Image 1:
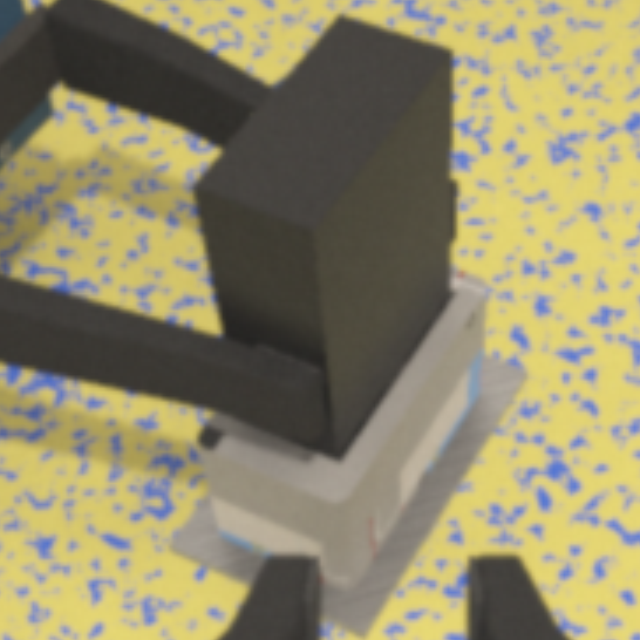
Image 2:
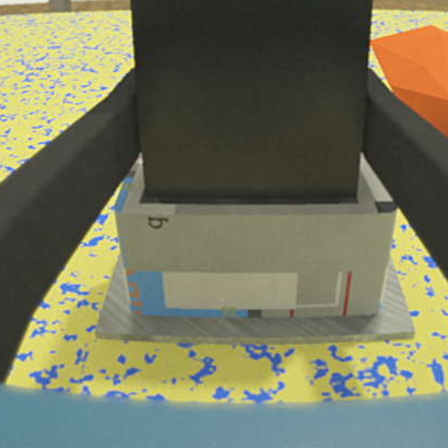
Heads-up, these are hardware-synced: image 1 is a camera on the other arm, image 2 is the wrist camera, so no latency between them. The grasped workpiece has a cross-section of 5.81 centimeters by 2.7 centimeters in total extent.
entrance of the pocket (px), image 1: x=348, y=353
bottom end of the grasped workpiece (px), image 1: x=347, y=351
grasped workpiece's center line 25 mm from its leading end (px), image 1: x=340, y=276
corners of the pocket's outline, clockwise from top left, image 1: x=356, y=253, x=458, y=291, x=340, y=463, x=232, y=418
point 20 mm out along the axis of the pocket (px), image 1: x=343, y=294
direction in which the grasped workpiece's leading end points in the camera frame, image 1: [0.03, 0.50, 0.86]
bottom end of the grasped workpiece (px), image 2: x=251, y=174
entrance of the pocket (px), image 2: x=249, y=177
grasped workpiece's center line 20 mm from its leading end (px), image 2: x=251, y=112
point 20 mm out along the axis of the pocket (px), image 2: x=248, y=115
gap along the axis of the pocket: 1.1 mm
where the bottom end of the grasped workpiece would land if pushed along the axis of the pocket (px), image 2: x=251, y=177
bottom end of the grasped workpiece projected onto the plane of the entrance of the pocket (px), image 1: x=347, y=354
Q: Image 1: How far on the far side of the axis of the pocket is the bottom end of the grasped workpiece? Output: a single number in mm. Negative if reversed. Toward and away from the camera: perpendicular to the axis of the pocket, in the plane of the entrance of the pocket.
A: -0.5
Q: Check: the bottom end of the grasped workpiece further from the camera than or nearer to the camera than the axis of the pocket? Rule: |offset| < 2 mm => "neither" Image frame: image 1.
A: neither
